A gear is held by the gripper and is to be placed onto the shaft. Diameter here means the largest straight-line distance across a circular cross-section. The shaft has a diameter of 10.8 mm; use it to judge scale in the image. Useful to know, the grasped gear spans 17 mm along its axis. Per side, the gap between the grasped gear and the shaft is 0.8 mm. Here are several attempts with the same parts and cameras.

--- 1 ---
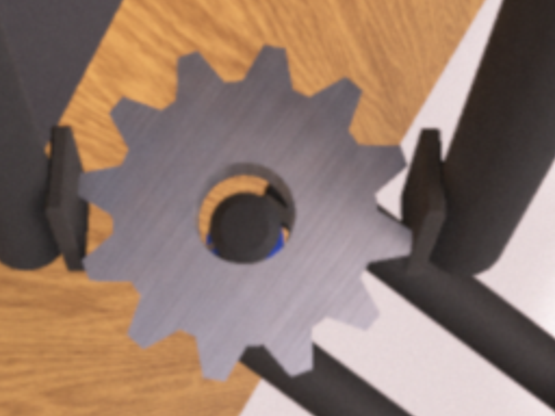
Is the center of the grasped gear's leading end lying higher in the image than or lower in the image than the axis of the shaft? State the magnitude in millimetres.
0.0 mm
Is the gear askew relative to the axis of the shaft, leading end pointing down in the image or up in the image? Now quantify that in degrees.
0 deg
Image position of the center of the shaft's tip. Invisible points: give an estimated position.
[244, 226]
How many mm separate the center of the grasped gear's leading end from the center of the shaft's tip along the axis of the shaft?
Unclear when looking along the axis: probably 1 to 19 mm. A look from the side would settle it.

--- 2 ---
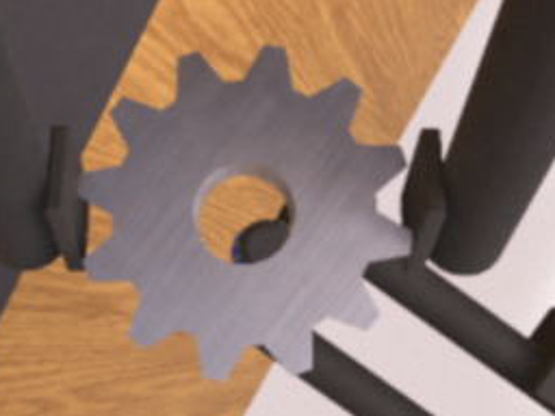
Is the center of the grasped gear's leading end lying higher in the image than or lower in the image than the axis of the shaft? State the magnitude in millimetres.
higher, 1.2 mm
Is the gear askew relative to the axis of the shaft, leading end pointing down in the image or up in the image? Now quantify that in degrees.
0 deg
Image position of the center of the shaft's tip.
[266, 246]
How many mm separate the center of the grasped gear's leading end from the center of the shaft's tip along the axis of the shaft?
Unclear when looking along the axis: probably 48 to 70 mm. A look from the side would settle it.

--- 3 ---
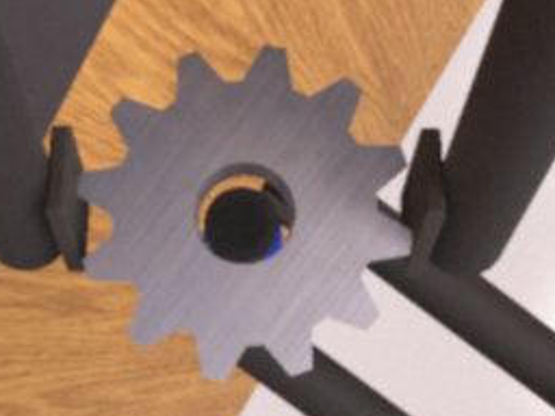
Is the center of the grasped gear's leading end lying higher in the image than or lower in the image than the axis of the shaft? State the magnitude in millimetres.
0.0 mm
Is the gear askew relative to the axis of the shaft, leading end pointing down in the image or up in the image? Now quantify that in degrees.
0 deg
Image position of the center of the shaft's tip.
[241, 223]
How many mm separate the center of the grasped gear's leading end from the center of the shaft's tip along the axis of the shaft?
Unclear when looking along the axis: probably 0 to 10 mm. A look from the side would settle it.

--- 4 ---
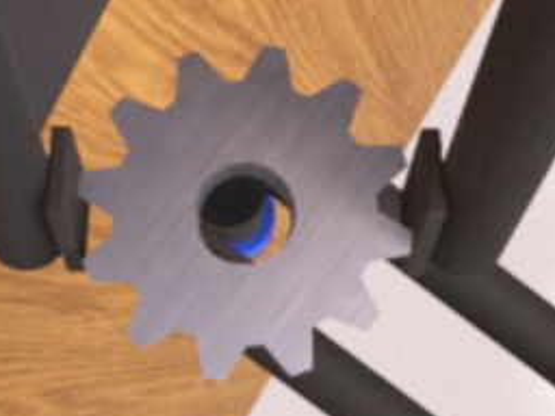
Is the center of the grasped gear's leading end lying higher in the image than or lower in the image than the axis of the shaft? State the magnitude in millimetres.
lower, 4.7 mm
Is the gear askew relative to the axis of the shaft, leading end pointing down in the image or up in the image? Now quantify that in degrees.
0 deg
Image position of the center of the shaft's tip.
[226, 187]
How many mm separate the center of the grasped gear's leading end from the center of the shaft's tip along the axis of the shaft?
Unclear when looking along the axis: probably 0 to 4 mm. A look from the side would settle it.

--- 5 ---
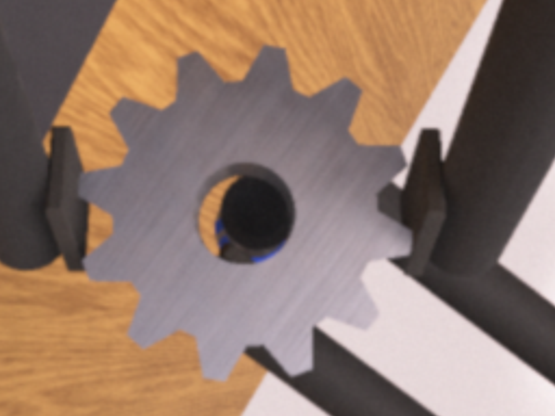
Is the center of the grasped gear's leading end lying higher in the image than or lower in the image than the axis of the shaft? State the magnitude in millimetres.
lower, 1.6 mm
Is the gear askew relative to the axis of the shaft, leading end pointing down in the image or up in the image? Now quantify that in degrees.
0 deg
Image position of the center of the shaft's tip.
[259, 210]
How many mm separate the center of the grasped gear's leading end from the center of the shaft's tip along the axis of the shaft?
Unclear when looking along the axis: probably 0 to 5 mm. A look from the side would settle it.
